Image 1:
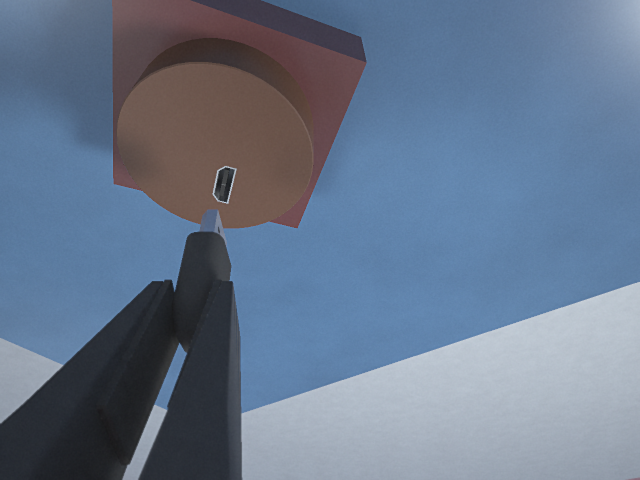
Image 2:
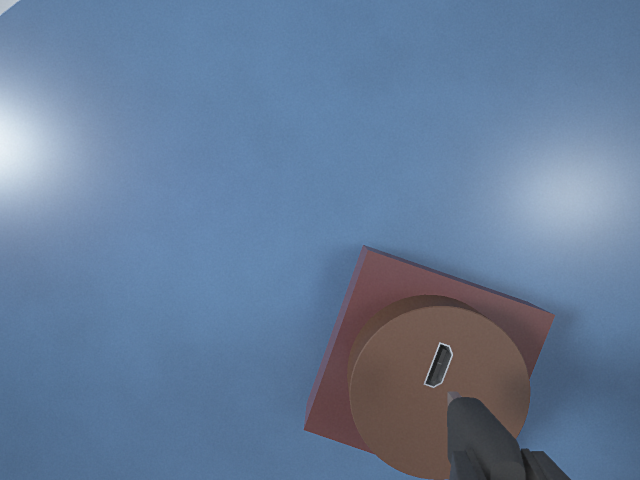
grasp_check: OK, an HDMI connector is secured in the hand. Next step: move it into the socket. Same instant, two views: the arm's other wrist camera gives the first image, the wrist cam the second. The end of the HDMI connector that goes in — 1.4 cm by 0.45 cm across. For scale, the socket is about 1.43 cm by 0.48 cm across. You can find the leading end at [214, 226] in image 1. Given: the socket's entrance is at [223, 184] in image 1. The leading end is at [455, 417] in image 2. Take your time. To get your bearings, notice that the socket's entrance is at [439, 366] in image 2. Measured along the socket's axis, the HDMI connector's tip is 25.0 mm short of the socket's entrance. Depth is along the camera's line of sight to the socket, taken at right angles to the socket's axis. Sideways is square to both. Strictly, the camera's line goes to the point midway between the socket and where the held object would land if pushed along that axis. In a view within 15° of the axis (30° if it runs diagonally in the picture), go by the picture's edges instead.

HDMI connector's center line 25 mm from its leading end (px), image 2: [488, 465]
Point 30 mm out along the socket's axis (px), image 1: [206, 250]

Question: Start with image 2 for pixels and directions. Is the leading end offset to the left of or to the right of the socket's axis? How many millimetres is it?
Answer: Left, 2 mm

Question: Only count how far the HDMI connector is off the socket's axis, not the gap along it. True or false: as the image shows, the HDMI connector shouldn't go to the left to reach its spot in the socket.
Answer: True

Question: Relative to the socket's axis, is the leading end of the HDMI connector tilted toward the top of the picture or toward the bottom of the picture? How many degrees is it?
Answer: Down, 6°

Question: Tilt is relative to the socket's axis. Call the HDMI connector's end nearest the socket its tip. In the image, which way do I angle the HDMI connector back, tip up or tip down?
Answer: Tip up
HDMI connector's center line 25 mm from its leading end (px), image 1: [201, 304]

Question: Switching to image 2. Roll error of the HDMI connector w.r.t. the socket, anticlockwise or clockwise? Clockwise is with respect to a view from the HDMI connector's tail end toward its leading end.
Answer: Anticlockwise

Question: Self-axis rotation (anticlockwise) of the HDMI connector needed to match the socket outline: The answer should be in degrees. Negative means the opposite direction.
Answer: -19
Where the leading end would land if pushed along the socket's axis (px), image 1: [227, 173]
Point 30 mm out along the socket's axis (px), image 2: [470, 410]

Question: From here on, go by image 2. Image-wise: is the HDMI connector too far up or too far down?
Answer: Too far down

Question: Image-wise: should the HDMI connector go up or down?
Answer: Up
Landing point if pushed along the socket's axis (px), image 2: [432, 379]
